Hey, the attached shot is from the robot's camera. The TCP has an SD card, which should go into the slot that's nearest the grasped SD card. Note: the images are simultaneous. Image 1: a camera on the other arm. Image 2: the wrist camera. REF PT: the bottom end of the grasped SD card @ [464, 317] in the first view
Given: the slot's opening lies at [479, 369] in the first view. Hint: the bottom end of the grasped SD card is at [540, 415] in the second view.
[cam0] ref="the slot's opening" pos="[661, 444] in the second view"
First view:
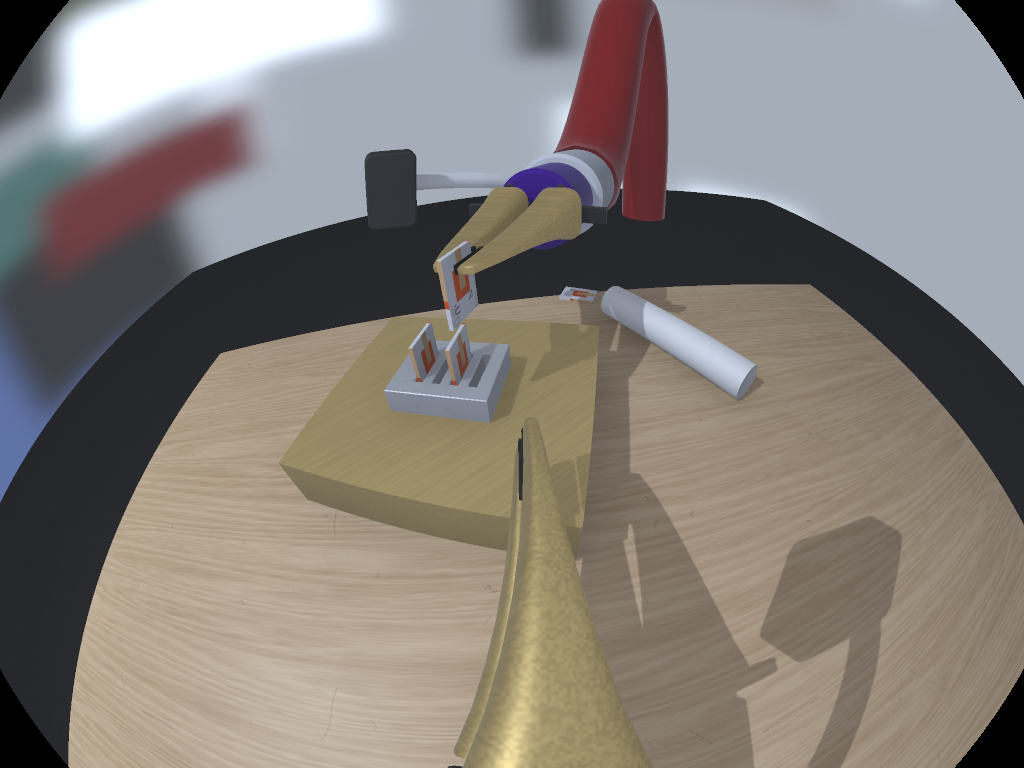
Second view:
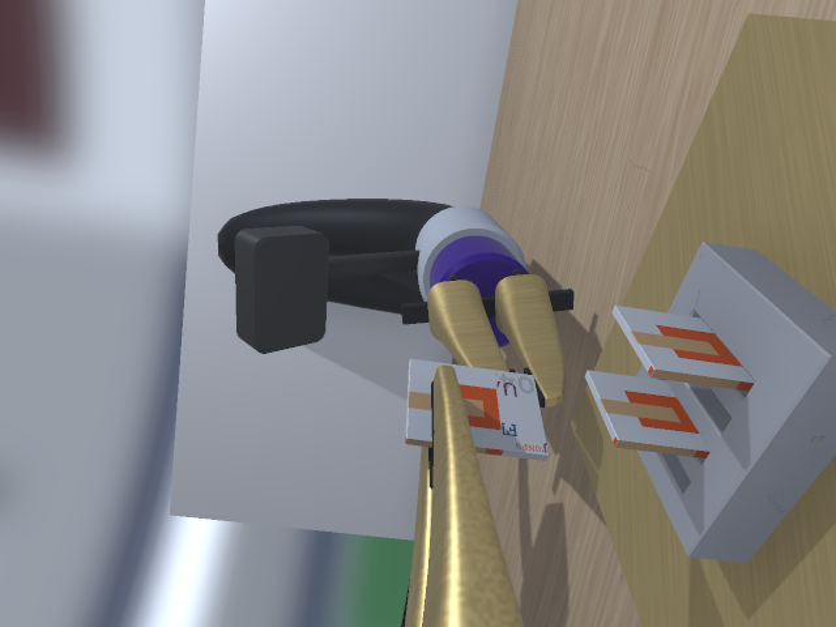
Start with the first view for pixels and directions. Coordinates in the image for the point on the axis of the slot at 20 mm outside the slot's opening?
[474, 335]

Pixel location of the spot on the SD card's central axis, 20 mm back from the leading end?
[458, 276]

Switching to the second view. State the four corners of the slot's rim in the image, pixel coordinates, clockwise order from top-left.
[645, 402], [689, 481], [680, 494], [639, 414]

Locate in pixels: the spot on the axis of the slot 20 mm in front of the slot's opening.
[583, 435]

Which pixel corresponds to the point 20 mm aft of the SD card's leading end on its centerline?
[458, 404]

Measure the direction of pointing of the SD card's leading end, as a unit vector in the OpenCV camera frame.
[0.99, 0.14, 0.10]

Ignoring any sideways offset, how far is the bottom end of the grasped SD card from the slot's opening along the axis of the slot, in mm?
30.9 mm

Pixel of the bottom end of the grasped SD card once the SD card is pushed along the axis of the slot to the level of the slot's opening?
[662, 431]

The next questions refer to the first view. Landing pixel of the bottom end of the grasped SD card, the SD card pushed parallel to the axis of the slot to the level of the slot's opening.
[474, 371]

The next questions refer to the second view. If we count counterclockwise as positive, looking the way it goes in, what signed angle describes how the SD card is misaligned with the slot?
-9°

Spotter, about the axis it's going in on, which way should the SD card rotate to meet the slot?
Counterclockwise

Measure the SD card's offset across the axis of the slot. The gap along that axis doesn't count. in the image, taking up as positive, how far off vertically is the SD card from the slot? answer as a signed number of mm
+3.3 mm

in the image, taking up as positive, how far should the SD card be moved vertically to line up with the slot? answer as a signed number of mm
-3.3 mm

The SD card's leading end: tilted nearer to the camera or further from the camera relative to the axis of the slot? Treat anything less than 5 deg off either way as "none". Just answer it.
none

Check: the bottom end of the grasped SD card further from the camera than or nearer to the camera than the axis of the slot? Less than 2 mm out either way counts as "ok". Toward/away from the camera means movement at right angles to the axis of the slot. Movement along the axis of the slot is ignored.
ok

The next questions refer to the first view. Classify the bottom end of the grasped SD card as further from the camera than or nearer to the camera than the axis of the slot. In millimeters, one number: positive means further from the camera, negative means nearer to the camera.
-1.2
